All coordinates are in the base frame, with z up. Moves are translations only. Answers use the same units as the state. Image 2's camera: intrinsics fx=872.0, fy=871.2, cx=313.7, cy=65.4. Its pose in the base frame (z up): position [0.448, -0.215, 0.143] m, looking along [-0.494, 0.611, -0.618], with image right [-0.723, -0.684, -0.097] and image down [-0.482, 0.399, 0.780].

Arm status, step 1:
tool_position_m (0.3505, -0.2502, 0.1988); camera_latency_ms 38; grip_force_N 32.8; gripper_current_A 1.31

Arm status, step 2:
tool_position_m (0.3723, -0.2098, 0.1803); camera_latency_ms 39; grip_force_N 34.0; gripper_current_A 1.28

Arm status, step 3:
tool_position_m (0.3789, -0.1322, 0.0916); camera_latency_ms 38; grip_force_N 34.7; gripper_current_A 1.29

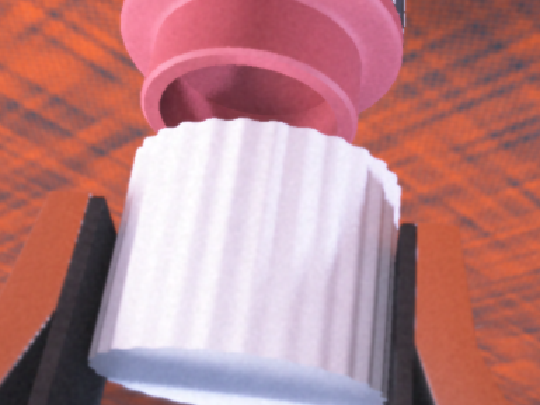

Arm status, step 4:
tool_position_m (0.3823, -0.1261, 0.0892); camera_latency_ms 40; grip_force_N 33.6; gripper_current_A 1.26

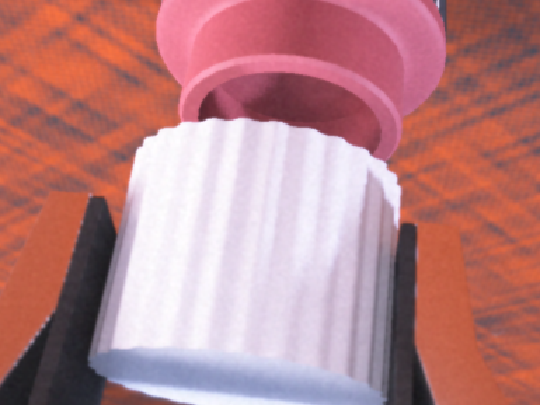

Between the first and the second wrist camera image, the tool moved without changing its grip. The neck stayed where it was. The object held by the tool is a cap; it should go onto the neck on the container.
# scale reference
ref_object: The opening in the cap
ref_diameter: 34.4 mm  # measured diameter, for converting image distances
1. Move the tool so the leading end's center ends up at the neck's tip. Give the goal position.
(0.3809, -0.1276, 0.0799)
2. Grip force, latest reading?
33.6 N
